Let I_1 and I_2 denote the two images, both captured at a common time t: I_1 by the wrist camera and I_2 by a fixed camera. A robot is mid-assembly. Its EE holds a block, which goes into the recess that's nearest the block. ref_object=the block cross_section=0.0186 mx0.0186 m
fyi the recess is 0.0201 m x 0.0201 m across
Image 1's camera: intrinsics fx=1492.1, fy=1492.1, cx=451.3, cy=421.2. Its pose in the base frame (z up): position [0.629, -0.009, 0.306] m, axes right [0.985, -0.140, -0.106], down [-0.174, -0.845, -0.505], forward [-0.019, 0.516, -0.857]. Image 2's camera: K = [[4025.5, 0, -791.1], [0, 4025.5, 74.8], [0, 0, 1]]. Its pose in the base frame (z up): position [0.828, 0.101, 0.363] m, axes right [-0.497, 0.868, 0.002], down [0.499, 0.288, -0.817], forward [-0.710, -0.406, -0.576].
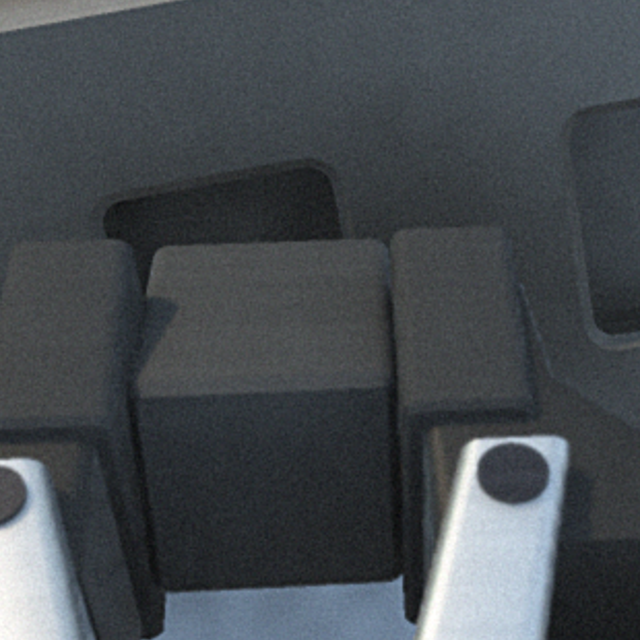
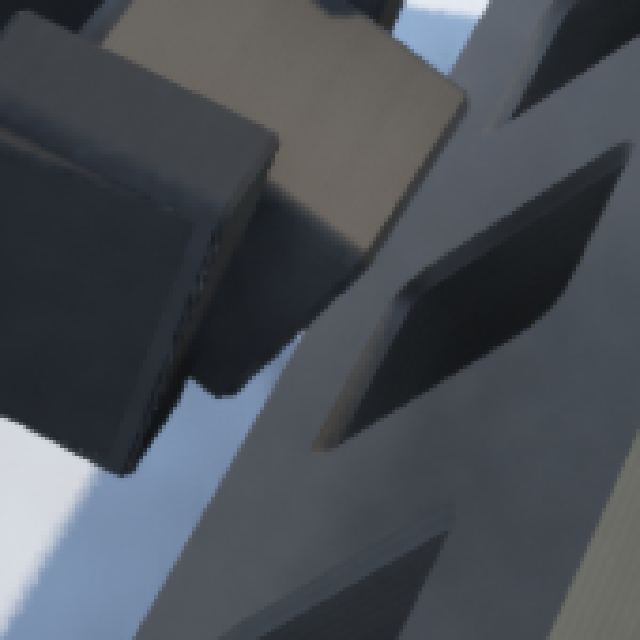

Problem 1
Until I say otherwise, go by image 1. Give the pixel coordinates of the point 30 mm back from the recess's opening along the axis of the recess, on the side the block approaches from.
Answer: (203, 435)
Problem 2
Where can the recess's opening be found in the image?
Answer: (237, 298)
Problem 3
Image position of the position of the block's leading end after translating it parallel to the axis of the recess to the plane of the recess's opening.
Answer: (283, 308)
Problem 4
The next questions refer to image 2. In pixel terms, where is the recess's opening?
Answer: (471, 298)
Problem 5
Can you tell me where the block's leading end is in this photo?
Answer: (350, 253)
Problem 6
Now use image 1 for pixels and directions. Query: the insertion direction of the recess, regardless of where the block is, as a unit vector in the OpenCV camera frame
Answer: [-0.05, -0.39, 0.92]
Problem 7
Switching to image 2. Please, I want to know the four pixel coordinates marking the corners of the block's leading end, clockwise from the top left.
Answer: (333, 239), (471, 105), (368, 268), (231, 399)
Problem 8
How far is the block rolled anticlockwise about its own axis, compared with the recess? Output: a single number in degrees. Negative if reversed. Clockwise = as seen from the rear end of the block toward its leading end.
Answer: -9
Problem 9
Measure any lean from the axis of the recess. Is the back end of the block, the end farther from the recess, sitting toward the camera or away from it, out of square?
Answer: Away from it
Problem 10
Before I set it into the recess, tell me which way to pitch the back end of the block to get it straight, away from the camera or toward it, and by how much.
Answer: Toward the camera by 6°
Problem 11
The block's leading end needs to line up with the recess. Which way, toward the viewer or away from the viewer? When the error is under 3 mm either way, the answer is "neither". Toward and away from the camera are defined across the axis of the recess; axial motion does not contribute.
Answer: neither
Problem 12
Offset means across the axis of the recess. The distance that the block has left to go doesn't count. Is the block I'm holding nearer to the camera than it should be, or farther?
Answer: It's nearer than it should be.
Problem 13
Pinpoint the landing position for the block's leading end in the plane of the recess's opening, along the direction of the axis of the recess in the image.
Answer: (437, 341)
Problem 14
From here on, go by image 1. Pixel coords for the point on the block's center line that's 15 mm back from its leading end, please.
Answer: (273, 439)
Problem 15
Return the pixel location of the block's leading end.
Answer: (278, 338)
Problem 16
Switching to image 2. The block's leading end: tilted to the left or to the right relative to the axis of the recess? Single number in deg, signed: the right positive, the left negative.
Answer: 8
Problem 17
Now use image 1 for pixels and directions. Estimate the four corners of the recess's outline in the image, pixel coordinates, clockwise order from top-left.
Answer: (95, 208), (327, 166), (372, 382), (153, 421)
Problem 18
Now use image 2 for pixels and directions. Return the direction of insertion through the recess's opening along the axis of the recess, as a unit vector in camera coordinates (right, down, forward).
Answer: [0.70, 0.71, 0.01]
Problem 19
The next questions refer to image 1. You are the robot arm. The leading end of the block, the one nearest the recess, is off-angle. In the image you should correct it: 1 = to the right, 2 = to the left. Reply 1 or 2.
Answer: 1
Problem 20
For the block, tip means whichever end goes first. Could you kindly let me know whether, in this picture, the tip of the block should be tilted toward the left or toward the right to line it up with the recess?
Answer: The tip should be tilted toward the right.
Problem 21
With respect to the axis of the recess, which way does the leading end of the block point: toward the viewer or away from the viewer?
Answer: toward
